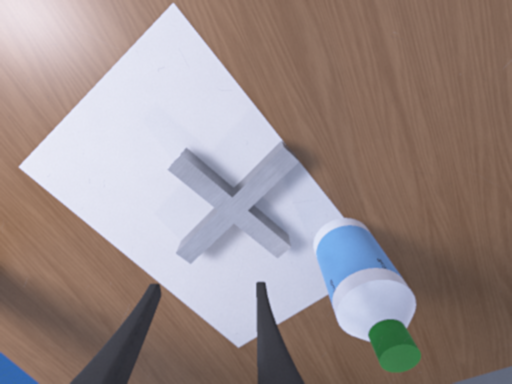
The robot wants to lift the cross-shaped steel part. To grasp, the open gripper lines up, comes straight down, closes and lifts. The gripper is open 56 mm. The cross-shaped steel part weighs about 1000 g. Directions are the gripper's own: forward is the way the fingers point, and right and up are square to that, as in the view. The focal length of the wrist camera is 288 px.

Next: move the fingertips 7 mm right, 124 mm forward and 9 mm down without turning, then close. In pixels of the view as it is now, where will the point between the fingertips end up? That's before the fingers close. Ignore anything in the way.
(233, 207)

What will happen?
It's held firmly, and lifts cleanly.

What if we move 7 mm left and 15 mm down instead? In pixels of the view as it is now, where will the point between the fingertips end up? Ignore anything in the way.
(198, 308)

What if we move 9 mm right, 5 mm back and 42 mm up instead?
(218, 232)

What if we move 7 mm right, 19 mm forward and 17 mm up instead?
(221, 246)

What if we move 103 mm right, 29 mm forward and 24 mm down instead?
(360, 283)

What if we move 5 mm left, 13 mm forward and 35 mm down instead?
(207, 315)

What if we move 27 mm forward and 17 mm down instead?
(215, 280)

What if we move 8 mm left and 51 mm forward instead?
(207, 240)

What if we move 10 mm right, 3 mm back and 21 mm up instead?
(222, 262)
